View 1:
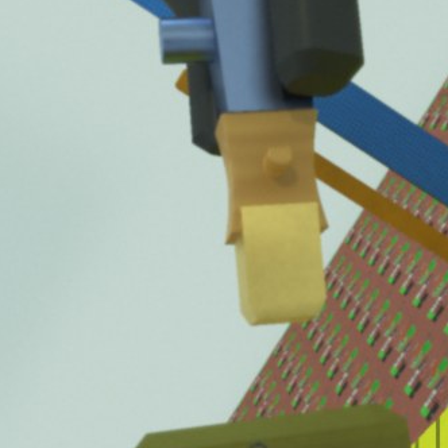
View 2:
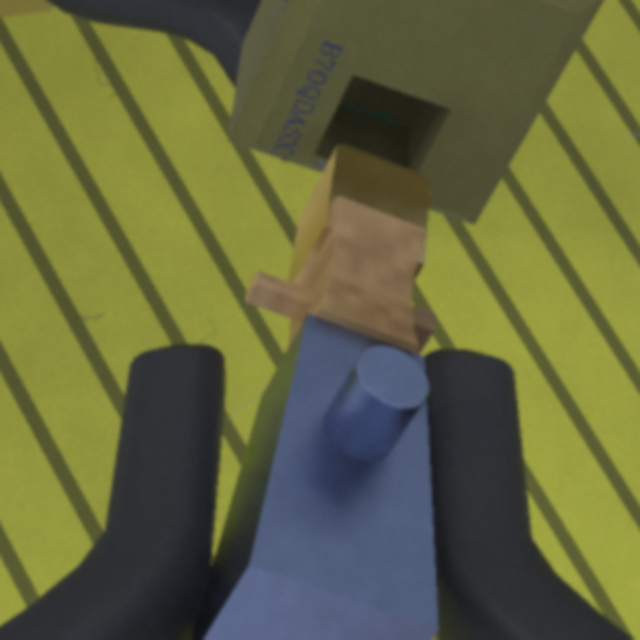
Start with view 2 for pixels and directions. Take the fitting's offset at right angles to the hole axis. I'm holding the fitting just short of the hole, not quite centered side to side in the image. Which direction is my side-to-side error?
Leftward.
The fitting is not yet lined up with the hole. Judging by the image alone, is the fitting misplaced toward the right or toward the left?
Toward the left
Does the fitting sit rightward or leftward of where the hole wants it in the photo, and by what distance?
Leftward, 1.5 mm
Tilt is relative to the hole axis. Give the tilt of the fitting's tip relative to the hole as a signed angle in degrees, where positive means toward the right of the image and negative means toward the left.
+4°
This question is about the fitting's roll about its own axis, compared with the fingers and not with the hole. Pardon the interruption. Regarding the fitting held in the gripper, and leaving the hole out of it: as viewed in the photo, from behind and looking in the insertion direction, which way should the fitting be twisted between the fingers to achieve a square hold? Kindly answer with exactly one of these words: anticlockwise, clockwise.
anticlockwise
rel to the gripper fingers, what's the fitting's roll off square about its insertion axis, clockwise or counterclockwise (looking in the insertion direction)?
clockwise
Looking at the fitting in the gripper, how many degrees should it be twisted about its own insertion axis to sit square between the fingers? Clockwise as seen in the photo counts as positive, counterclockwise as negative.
-21°
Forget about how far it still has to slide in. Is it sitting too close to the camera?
Yes
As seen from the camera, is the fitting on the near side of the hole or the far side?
near
